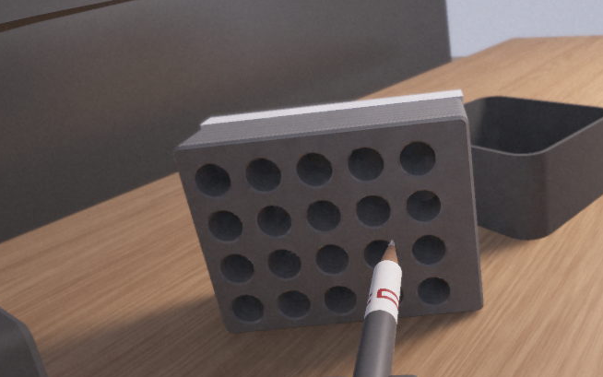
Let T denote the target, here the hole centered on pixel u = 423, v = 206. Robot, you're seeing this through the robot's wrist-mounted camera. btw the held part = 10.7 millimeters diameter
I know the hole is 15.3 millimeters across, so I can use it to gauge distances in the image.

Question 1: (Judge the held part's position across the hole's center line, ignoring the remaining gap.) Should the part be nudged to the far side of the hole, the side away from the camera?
No
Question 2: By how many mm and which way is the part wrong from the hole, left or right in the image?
12.8 mm left
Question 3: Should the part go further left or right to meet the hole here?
right
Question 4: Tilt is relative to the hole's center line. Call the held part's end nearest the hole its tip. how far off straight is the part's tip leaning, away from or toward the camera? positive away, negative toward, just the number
+2.3°
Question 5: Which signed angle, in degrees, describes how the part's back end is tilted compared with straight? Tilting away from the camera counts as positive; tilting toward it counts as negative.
-2.3°
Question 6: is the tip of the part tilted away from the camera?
yes
